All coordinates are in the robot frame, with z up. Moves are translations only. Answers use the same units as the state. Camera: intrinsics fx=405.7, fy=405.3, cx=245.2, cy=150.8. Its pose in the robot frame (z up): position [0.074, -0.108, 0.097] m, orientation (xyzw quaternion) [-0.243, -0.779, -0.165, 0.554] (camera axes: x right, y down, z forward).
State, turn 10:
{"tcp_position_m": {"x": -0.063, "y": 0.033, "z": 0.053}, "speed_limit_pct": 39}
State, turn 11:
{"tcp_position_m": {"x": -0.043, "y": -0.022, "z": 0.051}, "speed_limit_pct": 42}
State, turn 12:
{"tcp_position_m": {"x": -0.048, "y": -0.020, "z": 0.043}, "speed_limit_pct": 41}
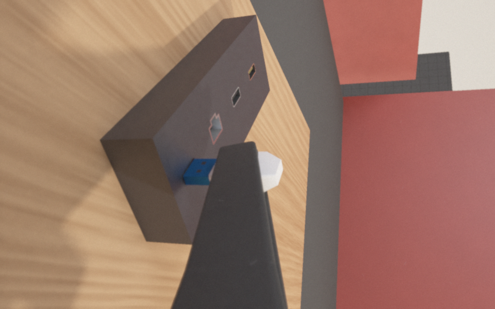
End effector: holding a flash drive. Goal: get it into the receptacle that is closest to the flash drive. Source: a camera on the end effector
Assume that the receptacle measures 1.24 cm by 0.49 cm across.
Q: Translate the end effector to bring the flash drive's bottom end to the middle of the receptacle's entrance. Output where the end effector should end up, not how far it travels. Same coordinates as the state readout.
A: {"x": -0.048, "y": -0.020, "z": 0.043}
